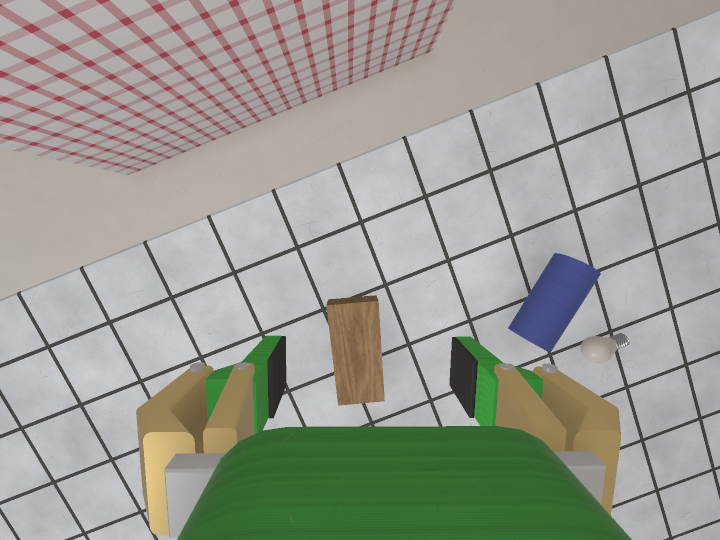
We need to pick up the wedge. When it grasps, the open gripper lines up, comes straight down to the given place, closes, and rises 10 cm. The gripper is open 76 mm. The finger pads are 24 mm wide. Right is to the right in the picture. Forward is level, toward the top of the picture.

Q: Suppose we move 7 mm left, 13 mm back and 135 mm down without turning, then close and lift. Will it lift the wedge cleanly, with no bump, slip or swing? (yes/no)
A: yes

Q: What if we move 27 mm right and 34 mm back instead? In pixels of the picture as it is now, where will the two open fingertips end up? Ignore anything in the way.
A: (345, 427) and (503, 427)

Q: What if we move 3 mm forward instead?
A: (286, 355) and (450, 355)

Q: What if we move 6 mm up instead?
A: (283, 366) and (454, 366)

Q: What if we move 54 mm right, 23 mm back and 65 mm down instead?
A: (387, 353) and (500, 353)
